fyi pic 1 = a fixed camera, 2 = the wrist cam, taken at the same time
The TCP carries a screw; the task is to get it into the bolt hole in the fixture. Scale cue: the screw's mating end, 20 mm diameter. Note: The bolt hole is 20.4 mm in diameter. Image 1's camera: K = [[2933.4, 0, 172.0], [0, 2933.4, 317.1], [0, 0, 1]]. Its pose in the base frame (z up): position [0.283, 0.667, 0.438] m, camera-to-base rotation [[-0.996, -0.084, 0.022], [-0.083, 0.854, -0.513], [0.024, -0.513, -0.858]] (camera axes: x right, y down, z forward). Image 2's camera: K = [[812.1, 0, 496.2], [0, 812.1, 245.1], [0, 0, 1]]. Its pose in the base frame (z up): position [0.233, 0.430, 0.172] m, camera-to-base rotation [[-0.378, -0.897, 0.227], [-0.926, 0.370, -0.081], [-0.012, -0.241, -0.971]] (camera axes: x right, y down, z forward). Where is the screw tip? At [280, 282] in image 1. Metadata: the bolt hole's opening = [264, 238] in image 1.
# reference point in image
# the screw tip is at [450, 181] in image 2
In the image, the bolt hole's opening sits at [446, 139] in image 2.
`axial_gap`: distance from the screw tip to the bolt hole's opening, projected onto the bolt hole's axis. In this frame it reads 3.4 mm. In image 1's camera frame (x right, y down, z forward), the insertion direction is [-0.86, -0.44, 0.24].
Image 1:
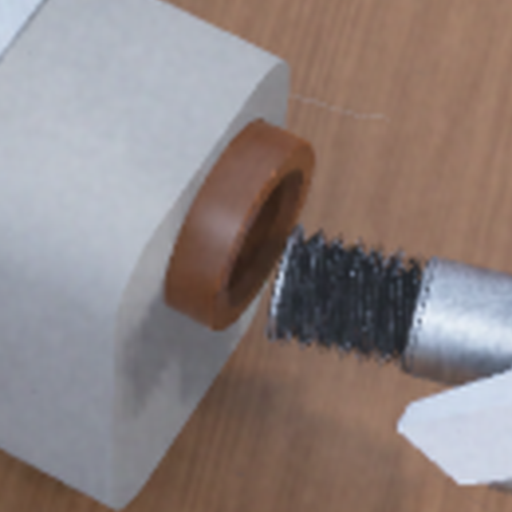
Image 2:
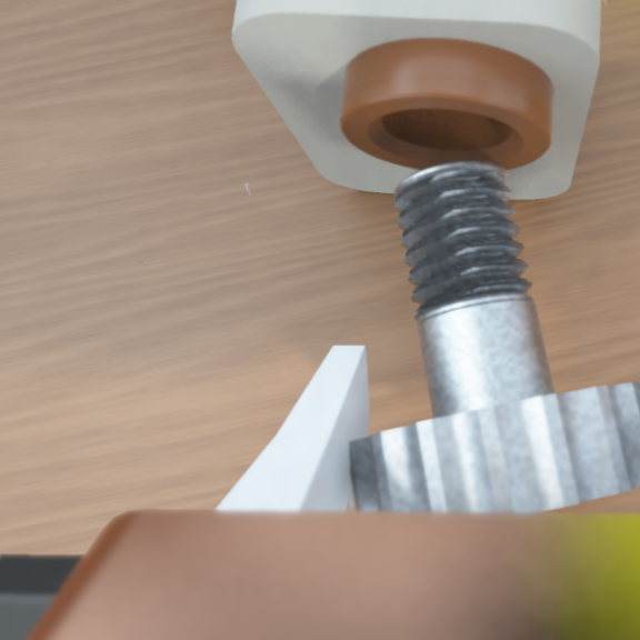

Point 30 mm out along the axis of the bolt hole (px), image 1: [435, 323]
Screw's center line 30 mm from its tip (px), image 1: [465, 326]
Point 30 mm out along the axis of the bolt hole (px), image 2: [431, 330]
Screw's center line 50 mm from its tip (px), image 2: [510, 486]
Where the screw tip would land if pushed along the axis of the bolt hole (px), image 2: [451, 162]
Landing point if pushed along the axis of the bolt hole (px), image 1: [261, 272]

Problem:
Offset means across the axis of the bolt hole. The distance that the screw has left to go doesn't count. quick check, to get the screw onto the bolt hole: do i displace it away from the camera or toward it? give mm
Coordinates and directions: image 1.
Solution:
toward the camera, 9 mm

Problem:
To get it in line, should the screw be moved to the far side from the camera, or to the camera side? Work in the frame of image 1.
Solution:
To the camera side, 9 mm.

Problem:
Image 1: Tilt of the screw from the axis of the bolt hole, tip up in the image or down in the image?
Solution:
Down

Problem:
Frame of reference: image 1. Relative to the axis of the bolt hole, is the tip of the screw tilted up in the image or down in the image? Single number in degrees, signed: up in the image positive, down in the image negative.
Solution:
-13

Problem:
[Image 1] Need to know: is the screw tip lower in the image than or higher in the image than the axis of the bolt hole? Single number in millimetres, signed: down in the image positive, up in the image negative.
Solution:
5

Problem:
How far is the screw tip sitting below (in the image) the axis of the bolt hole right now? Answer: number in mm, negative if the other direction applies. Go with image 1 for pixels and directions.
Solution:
5

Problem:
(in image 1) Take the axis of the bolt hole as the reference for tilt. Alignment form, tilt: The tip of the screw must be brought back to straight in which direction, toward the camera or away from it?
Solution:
The tip must be brought back 7° away from the camera.

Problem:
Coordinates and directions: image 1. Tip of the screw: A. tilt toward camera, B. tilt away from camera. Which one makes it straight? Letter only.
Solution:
B
